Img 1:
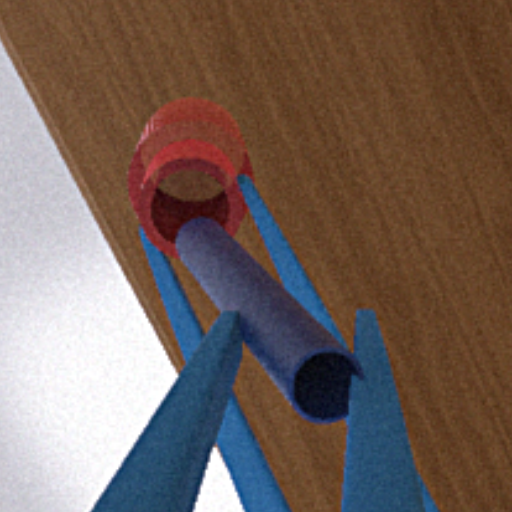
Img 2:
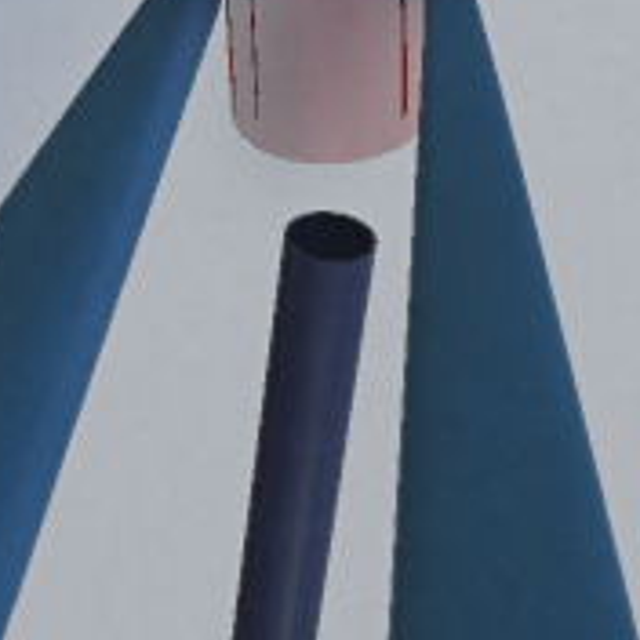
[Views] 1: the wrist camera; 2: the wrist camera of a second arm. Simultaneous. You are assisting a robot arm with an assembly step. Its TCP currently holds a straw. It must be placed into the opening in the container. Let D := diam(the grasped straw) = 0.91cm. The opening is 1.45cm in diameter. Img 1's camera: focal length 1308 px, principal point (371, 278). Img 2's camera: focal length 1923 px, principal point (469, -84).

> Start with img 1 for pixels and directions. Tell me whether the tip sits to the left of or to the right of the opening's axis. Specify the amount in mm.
2 mm right

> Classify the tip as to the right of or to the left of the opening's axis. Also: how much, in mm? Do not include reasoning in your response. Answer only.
2 mm right

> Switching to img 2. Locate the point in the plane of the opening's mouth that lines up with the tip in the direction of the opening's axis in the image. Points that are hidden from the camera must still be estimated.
(327, 134)

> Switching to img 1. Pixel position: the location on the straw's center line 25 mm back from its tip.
(226, 272)

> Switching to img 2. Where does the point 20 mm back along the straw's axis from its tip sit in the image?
(307, 403)

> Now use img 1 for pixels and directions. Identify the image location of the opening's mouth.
(190, 209)

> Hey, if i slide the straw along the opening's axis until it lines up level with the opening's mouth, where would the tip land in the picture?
(201, 231)

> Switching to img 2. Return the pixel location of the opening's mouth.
(331, 107)

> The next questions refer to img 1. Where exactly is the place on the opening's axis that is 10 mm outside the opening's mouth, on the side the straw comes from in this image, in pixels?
(189, 217)

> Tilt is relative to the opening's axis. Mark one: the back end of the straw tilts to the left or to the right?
right

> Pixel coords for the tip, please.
(201, 243)

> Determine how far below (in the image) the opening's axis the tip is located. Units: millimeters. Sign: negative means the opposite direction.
+4

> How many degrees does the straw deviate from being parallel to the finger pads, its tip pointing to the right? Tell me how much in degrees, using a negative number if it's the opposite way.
-17

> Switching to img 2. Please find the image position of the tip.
(330, 237)

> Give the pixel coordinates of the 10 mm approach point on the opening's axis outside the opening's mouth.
(334, 192)

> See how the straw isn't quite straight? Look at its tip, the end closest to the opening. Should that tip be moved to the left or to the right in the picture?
Left
